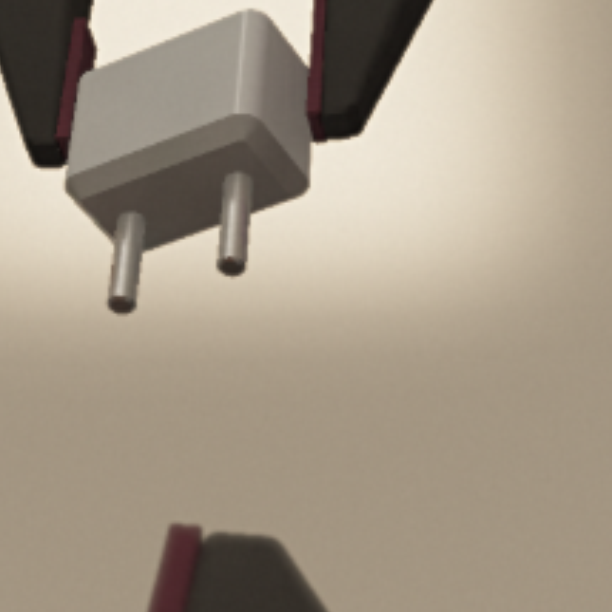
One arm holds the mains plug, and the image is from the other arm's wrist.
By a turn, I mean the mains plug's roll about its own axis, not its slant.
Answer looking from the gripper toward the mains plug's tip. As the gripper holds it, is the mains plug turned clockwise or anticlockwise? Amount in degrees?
clockwise, 19°
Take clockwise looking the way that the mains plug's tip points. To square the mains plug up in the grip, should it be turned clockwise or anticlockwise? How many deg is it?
anticlockwise, 19°
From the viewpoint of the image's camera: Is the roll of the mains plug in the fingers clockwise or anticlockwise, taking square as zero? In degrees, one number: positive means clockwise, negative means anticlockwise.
-19
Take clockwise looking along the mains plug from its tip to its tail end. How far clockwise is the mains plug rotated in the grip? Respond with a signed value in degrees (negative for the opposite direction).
-19
